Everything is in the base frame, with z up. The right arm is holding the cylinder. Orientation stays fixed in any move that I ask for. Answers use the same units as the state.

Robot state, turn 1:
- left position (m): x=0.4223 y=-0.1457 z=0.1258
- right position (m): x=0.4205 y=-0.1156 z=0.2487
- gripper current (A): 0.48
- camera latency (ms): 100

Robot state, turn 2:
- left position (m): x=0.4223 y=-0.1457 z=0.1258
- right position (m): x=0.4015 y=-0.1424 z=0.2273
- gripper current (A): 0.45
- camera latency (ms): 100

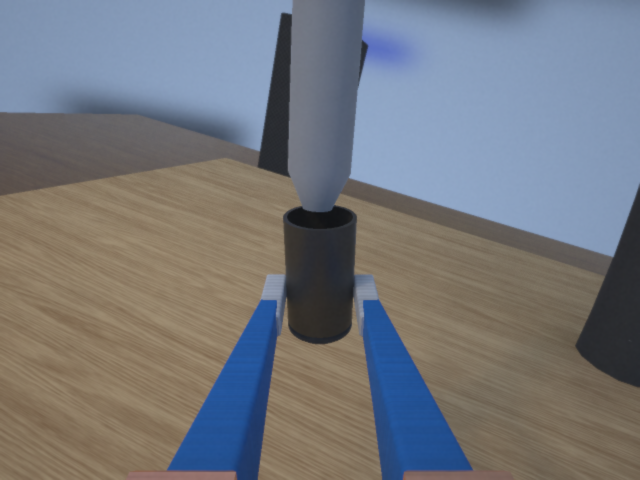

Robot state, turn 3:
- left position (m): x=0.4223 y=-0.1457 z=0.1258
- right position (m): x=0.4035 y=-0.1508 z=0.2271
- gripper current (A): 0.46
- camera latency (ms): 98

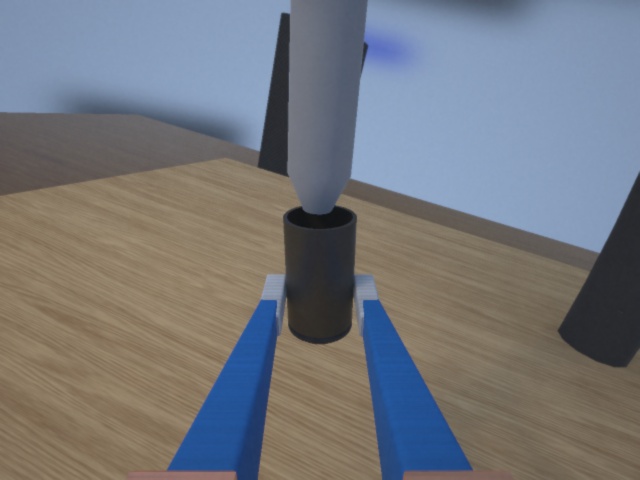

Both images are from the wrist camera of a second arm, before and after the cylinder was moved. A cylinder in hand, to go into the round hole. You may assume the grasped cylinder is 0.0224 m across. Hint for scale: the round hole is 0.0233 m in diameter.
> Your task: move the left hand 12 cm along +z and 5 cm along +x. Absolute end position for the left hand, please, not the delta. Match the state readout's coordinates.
x=0.4723 y=-0.1457 z=0.2458
